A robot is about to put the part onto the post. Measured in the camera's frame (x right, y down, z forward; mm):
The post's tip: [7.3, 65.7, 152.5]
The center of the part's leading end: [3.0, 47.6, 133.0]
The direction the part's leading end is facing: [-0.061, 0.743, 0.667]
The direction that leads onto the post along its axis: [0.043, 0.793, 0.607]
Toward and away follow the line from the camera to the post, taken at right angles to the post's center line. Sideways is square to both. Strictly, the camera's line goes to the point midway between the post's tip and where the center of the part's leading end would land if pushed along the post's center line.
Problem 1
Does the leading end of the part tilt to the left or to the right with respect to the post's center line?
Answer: left
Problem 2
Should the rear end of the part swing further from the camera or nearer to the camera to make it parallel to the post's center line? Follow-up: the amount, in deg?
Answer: further, 4.5°
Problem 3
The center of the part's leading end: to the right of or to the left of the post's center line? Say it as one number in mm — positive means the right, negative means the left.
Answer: -3.3
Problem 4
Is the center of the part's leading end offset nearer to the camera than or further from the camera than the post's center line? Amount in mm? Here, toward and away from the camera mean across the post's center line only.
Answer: nearer, 4.4 mm
